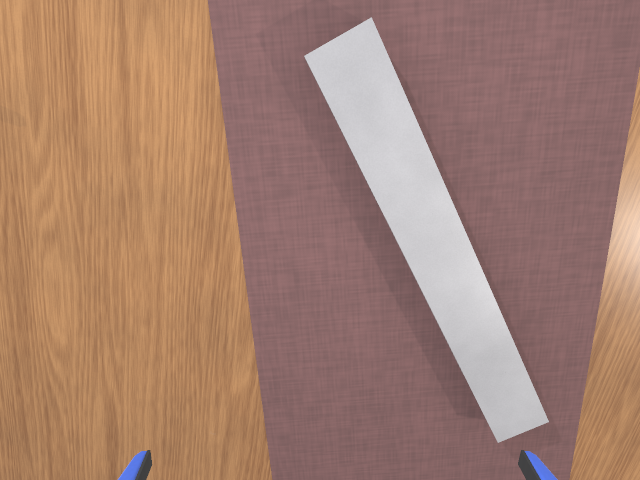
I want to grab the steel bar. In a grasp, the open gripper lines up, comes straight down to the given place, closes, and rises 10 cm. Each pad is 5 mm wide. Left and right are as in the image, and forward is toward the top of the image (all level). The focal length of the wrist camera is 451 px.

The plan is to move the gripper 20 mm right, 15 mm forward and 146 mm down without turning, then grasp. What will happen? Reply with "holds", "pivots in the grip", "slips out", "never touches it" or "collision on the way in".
collision on the way in

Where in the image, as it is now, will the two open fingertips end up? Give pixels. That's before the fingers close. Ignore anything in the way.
(269, 223) and (442, 226)

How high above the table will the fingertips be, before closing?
7 mm
